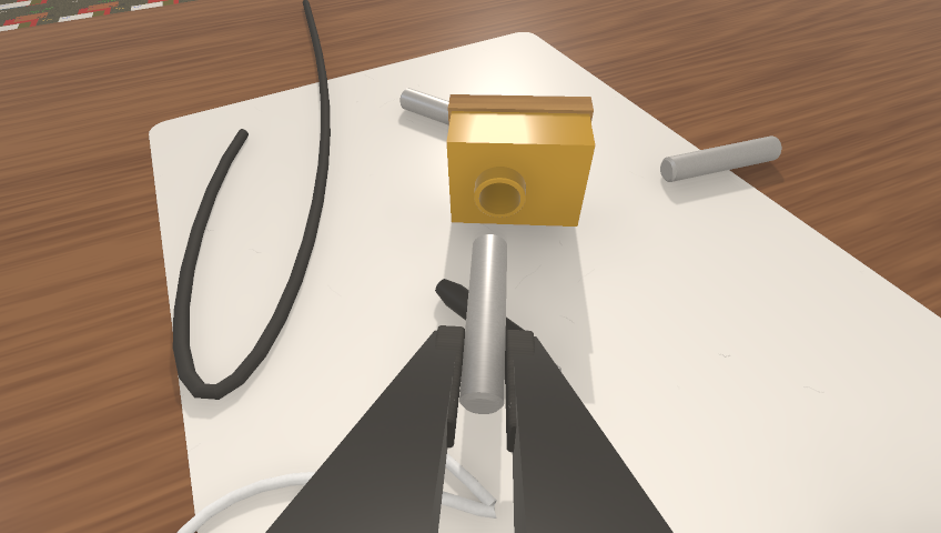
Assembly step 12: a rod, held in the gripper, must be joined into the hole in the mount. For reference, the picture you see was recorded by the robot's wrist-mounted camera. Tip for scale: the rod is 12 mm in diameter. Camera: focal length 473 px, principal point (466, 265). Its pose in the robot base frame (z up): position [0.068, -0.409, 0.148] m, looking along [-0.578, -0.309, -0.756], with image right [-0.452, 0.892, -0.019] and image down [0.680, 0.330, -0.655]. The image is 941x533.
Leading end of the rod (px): (490, 243)
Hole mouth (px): (499, 199)
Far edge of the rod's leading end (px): (489, 253)
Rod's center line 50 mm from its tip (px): (483, 374)
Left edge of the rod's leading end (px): (476, 243)
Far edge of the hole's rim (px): (499, 214)
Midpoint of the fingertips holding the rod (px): (484, 339)
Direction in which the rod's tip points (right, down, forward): [0.07, -0.76, 0.65]
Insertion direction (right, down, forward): [0.07, -0.75, 0.65]
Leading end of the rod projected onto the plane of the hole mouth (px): (492, 203)
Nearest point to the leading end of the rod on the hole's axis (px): (498, 239)

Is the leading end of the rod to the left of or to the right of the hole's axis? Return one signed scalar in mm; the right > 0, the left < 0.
-3

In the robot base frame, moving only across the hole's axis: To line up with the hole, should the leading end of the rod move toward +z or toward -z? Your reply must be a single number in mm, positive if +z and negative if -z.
2

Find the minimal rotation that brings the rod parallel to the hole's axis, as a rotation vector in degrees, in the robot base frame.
[0, 0, 0]

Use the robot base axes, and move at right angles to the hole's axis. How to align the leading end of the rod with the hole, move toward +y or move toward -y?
+y

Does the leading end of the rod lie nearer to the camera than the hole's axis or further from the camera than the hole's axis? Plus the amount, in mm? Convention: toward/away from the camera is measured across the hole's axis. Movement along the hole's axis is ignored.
Further, 2 mm

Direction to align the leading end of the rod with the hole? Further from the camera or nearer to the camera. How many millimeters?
Nearer, 2 mm

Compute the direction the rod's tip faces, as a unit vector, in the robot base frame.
[-0.92, -0.39, 0.00]

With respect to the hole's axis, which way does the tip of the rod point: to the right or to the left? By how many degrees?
0°
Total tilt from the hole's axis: 0°
